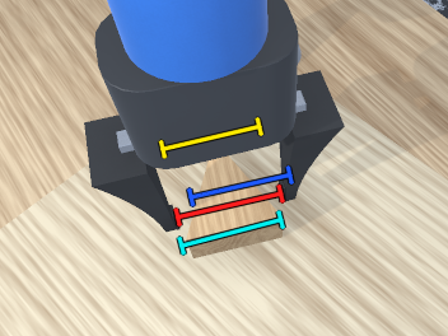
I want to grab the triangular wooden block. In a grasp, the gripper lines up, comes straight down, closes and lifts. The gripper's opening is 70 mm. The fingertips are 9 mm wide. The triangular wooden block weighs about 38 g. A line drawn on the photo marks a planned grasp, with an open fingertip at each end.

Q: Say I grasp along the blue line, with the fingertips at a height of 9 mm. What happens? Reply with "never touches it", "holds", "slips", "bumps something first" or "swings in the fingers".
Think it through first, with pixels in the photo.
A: Open fingertips: [191, 197] and [289, 175]
Way in: clear.
The fingers overlap it by 21 mm from their tips.
Width at the pads: 26 mm
Once gripped, the pads press on it about 25° from head-on.
Weight: about 38 g
Center of mass: [229, 207], 18 mm horizontally from the middle of where it's gripped
The pads can hold that.
Answer: holds
